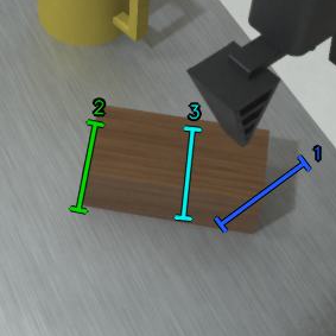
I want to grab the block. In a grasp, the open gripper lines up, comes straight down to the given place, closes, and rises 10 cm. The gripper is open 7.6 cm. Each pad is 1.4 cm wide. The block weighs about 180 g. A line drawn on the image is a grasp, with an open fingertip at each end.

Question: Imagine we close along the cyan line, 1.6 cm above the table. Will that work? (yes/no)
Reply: yes
